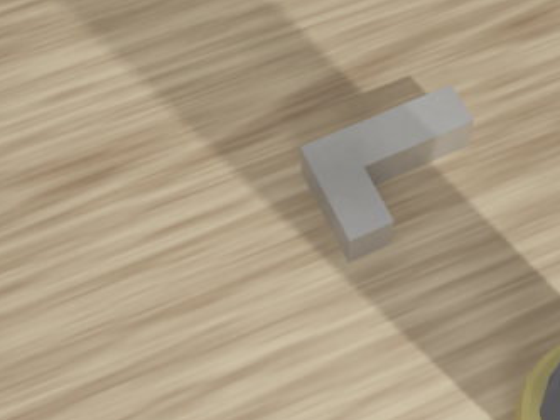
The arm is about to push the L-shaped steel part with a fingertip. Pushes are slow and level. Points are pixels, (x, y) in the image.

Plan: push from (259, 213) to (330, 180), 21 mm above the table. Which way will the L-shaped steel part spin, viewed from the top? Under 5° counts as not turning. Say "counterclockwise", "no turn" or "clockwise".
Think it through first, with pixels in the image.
In the image, it goes mostly right.
The center of mass is at (377, 165). Projected to the push's height, it's at (378, 160).
The push's line passes through the center of mass.
Pushing right, through the center of mass, slides it with almost no turn.
Answer: no turn
